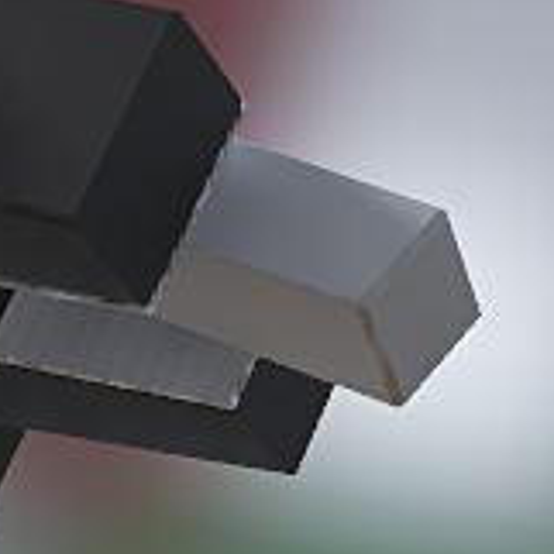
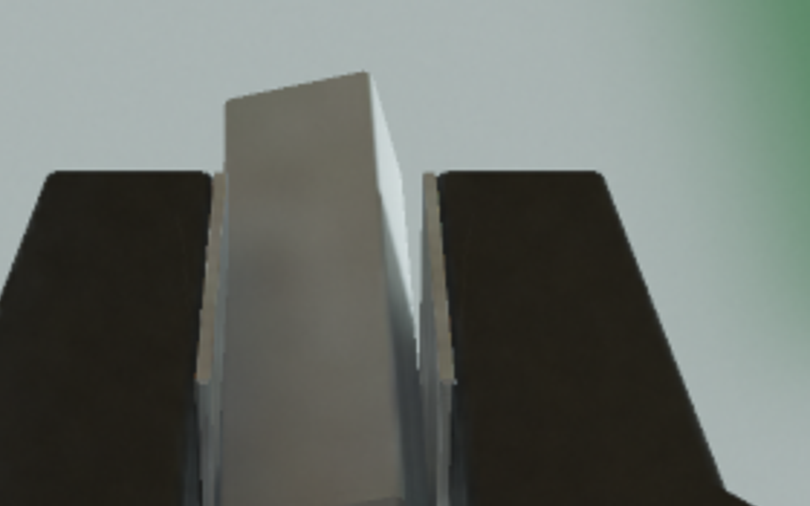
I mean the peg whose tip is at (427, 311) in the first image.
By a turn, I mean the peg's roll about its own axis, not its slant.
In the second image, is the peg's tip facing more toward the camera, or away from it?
away

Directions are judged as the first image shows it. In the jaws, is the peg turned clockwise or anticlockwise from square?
clockwise

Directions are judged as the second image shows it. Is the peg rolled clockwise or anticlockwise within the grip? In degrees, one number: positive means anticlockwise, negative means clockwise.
13
